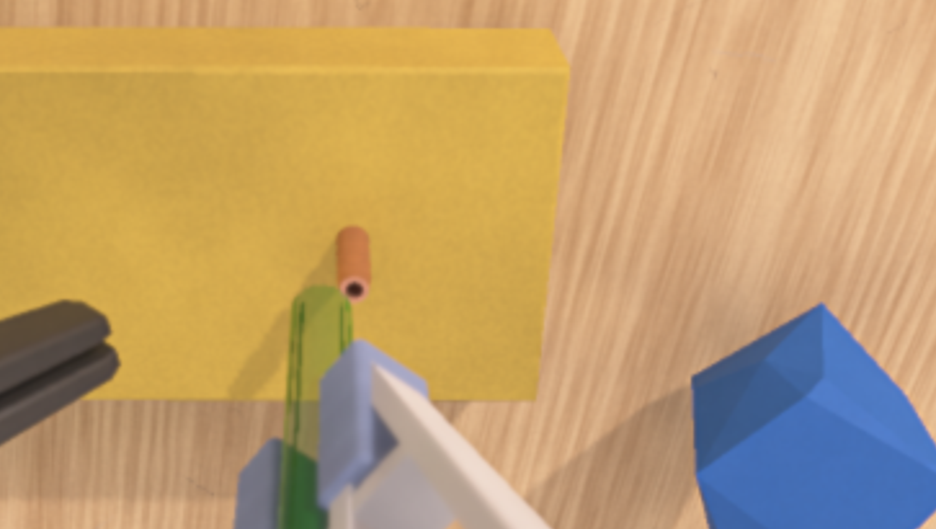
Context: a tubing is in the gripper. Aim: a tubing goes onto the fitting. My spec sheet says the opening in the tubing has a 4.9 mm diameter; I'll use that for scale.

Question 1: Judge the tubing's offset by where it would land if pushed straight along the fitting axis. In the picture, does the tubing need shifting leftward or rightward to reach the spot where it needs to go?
It needs shifting rightward.

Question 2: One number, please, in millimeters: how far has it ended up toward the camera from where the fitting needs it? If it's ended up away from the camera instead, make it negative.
+3.0 mm
